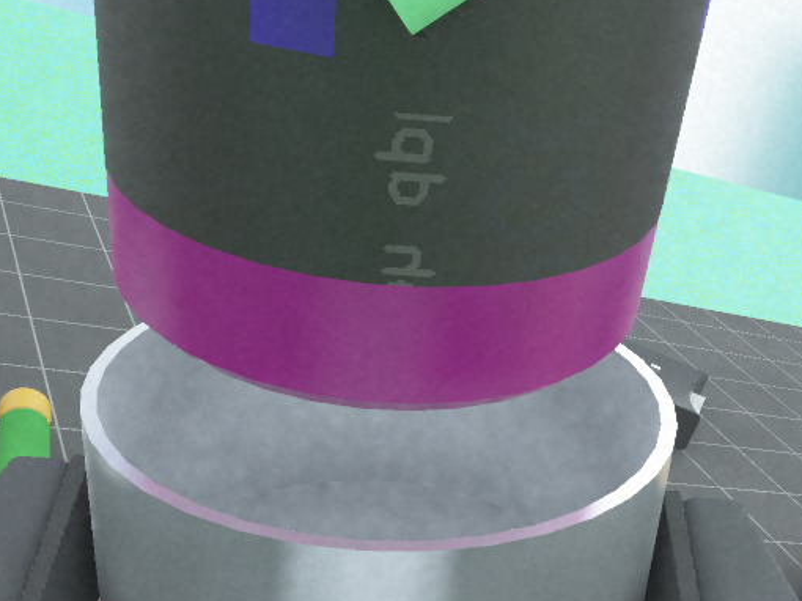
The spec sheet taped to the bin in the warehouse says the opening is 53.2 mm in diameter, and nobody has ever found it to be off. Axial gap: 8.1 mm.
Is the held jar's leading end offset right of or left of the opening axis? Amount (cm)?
left, 0.1 cm
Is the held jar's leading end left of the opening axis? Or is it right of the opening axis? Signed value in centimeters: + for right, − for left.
-0.1
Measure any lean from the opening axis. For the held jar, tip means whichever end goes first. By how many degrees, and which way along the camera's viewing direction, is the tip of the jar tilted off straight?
6° away from the camera
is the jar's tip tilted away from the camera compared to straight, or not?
yes
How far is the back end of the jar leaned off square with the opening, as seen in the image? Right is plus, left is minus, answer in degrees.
2°
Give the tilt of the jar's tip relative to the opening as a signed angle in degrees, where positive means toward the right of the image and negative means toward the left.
-2°
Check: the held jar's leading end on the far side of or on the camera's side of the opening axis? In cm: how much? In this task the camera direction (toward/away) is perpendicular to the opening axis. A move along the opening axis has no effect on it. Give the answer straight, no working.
far side, 0.7 cm
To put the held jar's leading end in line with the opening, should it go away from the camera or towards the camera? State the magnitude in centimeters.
towards, 0.7 cm
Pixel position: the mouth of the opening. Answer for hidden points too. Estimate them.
(382, 384)
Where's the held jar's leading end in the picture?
(378, 279)
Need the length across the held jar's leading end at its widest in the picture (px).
479 px
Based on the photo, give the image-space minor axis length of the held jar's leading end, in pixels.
221 px
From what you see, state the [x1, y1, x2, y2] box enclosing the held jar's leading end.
[136, 185, 613, 410]
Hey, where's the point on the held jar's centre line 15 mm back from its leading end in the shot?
(390, 129)
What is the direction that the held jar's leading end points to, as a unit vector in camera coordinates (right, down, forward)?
[-0.09, 0.81, 0.58]
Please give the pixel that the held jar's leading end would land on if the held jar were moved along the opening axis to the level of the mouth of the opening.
(375, 354)
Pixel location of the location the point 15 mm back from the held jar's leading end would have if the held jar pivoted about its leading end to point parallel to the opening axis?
(384, 123)
